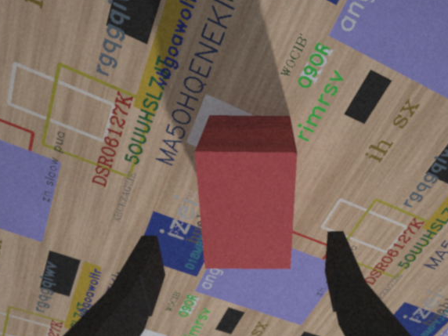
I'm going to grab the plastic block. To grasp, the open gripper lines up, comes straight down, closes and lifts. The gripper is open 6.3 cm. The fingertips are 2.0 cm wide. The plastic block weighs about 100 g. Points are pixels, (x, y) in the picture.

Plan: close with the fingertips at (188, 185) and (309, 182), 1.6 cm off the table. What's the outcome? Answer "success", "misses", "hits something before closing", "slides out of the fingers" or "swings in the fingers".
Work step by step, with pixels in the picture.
Way in: clear.
The fingers overlap it by 2.9 cm from their tips.
Width at the pads: 4.1 cm
Once gripped, the pads press on it head-on.
Weight: about 100 g
Center of mass: (248, 190), 0.1 cm horizontally from the middle of where it's gripped
The pads can hold that.
Answer: success
